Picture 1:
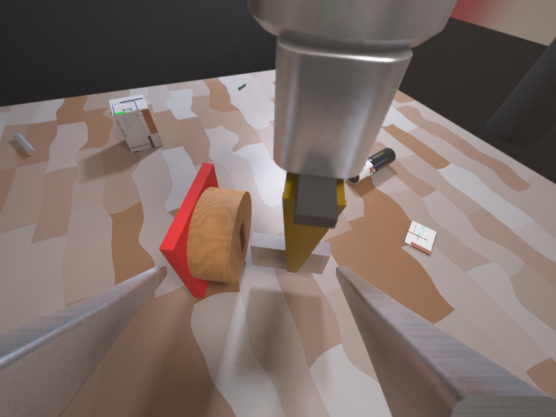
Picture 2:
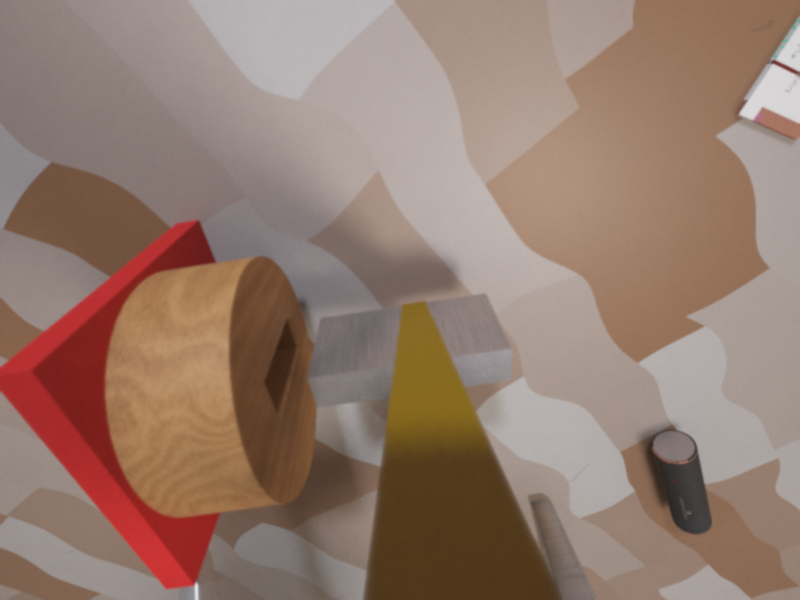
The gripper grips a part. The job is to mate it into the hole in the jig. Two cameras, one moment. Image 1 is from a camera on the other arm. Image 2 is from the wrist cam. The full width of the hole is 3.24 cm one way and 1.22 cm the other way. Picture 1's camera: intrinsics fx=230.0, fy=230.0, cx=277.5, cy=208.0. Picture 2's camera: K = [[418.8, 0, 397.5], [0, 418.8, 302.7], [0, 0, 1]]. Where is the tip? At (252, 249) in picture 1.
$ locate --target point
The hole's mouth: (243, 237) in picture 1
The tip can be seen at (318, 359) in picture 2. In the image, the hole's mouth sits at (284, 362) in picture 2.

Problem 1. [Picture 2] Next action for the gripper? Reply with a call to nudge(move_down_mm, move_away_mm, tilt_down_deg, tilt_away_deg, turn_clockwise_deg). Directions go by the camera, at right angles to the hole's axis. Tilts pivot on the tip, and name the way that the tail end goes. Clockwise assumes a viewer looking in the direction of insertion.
nudge(-0.6, -8.7, 0, 0, 0)
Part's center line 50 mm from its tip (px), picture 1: (316, 257)
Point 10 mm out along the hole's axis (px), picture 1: (255, 239)
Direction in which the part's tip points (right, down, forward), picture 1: [-0.99, -0.12, 0.05]
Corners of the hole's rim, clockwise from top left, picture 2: (289, 316), (299, 346), (279, 416), (266, 383)
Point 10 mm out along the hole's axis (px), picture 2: (317, 357)
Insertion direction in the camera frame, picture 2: [-0.99, 0.15, 0.04]
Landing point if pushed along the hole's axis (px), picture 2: (293, 363)
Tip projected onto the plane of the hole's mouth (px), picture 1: (242, 248)
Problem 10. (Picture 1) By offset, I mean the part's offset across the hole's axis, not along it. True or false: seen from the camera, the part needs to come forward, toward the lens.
True
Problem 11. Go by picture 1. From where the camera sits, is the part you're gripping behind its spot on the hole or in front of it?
Behind
